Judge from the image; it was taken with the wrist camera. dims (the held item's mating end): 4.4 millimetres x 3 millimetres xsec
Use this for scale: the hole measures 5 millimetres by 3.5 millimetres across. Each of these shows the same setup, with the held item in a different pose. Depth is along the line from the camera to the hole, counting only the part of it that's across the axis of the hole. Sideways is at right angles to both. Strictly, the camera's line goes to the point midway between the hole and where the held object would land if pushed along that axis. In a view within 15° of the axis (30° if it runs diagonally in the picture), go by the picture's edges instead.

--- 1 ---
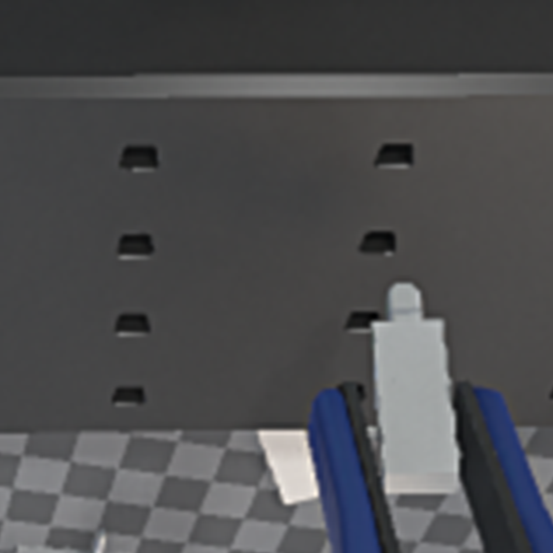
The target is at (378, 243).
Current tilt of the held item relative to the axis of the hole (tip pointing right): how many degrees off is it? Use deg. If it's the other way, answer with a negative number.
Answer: +9
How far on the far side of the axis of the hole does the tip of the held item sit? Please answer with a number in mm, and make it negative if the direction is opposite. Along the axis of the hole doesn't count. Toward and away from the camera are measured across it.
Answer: -3
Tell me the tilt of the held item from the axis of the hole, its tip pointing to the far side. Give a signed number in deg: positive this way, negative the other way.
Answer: -1

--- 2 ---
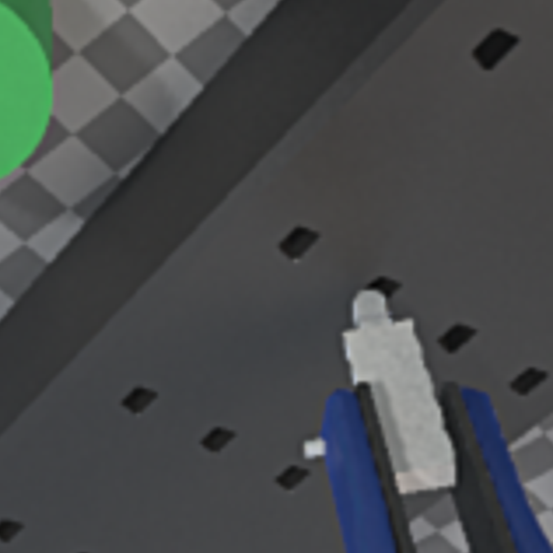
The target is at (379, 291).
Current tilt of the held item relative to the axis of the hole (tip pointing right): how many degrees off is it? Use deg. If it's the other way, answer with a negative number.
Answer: 0
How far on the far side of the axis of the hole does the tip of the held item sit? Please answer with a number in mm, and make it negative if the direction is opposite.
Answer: -2
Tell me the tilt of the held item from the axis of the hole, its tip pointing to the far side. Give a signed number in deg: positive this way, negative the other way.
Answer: 0

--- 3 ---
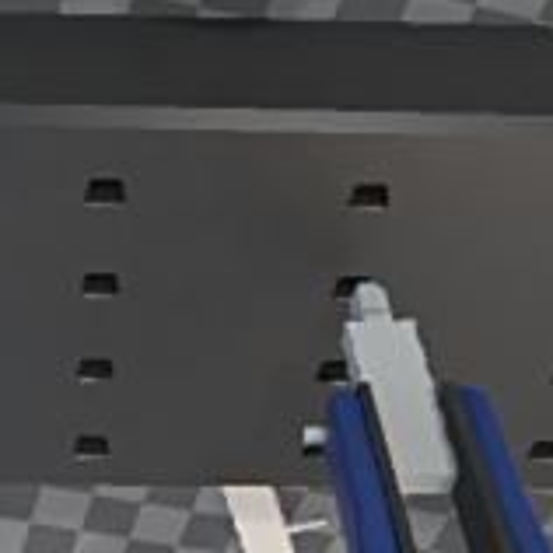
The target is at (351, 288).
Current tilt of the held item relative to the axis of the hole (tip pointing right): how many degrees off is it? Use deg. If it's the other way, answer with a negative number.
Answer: +3
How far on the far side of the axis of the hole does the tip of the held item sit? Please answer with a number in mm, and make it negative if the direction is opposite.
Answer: -3
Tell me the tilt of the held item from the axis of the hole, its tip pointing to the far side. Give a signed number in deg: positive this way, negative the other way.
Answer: -8

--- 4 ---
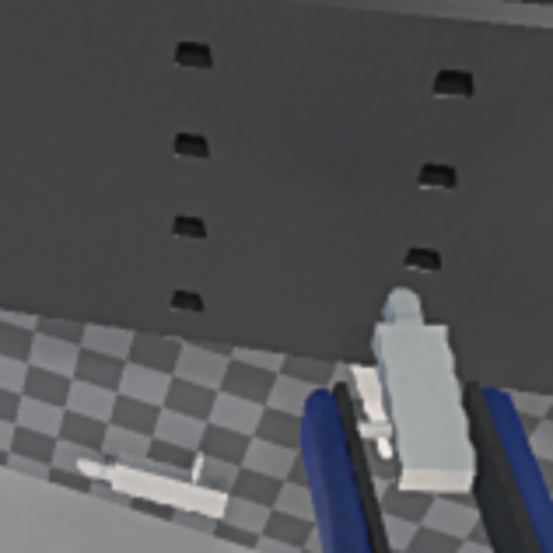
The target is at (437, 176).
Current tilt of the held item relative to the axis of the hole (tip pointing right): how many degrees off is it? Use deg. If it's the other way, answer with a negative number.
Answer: -12
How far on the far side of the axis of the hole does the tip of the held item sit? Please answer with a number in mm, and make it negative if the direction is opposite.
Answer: +7

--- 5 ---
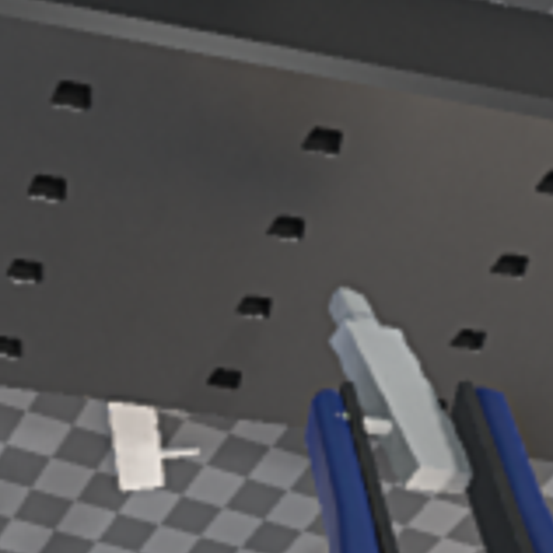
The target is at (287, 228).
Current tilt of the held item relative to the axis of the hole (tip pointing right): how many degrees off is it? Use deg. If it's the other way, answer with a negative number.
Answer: -7
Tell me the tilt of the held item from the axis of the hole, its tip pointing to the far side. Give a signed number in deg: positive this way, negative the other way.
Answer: -5

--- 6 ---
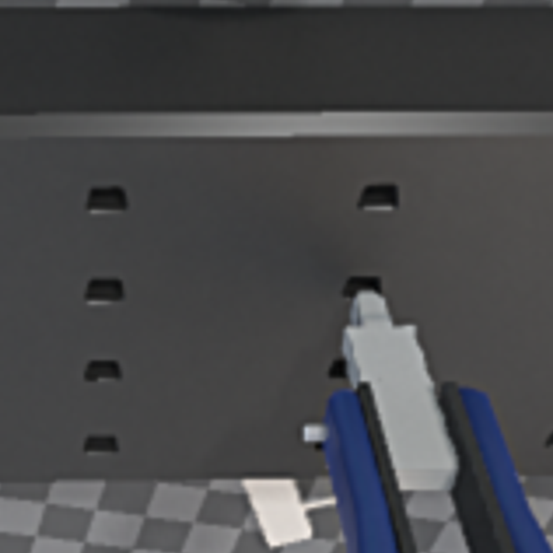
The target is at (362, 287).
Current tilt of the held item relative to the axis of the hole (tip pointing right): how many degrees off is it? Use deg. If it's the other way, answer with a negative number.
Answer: 0
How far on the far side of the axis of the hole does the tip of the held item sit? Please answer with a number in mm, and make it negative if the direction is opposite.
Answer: 0
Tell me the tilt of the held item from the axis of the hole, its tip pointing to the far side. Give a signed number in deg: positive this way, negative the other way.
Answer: 0

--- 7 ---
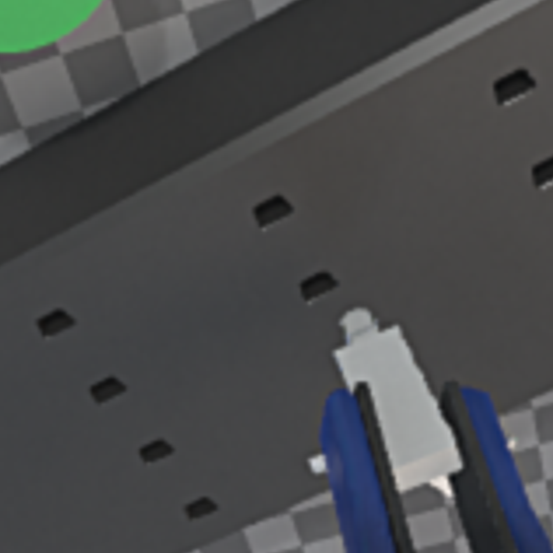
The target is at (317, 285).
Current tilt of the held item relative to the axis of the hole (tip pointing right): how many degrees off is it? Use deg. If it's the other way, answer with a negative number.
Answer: -3
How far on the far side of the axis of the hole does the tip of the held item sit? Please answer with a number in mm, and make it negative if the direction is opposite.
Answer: -1
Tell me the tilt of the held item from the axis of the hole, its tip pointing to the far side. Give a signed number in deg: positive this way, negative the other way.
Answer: +3
